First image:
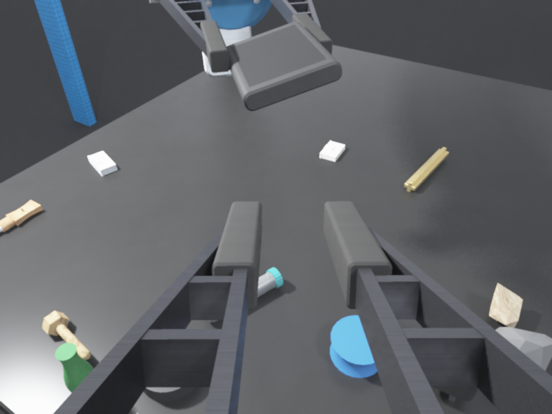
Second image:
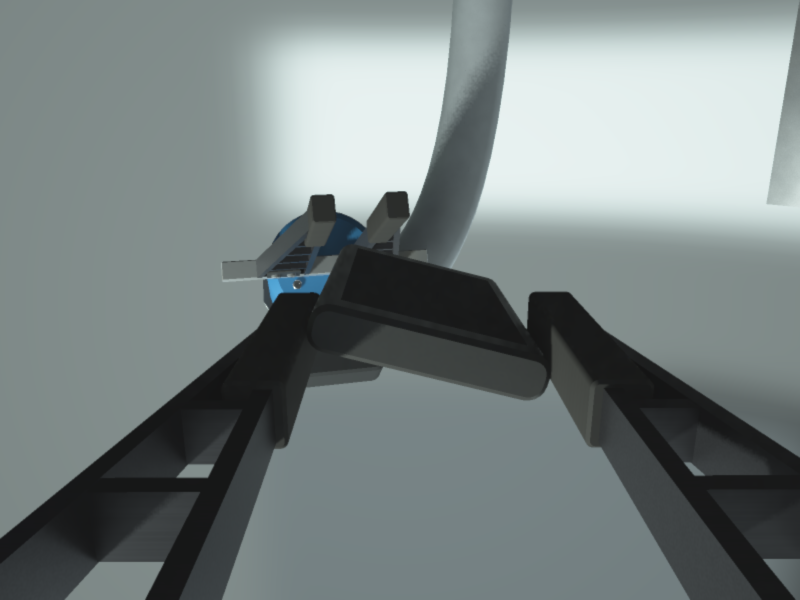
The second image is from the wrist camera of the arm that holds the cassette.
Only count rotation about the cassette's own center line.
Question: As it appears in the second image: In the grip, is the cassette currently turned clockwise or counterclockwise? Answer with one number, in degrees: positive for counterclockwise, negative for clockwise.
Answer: -14.5
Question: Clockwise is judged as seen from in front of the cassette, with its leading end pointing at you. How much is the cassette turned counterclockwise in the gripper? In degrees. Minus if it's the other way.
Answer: 14.5
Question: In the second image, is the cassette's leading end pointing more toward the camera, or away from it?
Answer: away
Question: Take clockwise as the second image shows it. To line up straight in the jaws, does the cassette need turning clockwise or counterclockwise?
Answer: counterclockwise
